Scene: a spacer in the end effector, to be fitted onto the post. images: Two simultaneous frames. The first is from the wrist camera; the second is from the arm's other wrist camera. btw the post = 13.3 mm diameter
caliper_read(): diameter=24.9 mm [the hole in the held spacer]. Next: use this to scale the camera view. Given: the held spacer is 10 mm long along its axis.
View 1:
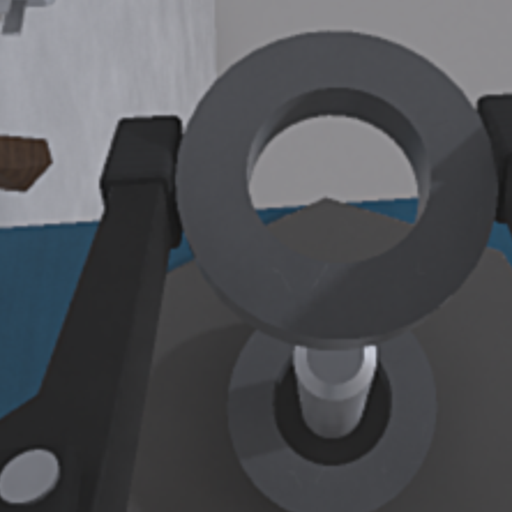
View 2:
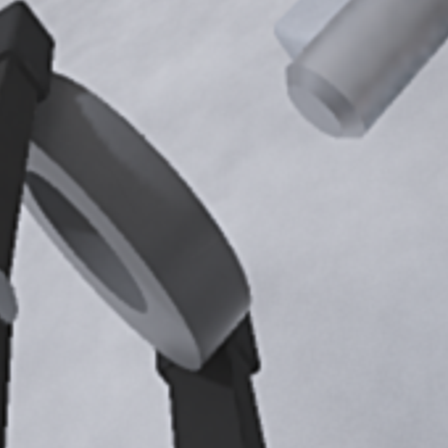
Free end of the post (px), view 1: (335, 353)
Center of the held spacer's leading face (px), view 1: (334, 193)
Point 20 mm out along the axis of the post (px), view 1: (337, 323)
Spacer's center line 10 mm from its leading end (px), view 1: (339, 170)
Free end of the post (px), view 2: (314, 111)
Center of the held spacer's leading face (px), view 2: (134, 188)
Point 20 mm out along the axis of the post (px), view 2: (214, 221)
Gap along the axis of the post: 22.3 mm
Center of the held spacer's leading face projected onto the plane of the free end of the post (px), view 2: (237, 82)
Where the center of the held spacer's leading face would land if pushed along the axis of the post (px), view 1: (332, 243)
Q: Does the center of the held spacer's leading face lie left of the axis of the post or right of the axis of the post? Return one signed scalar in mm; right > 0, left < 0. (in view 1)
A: -0.7
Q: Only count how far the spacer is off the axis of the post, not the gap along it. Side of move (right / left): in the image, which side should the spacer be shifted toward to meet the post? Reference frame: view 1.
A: Right
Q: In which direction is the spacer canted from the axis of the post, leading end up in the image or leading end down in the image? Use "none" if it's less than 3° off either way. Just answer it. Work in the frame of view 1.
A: Up
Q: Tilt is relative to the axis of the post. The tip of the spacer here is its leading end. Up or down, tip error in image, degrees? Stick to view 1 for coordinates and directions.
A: Up 4°
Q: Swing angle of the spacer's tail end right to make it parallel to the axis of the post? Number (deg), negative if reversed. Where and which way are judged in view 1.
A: -4
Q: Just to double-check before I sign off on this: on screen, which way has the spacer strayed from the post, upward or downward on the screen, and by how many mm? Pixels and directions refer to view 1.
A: Upward, 18.0 mm
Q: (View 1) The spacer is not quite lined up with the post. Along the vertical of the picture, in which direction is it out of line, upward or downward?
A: Upward
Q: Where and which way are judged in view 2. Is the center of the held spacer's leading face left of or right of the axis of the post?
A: Left
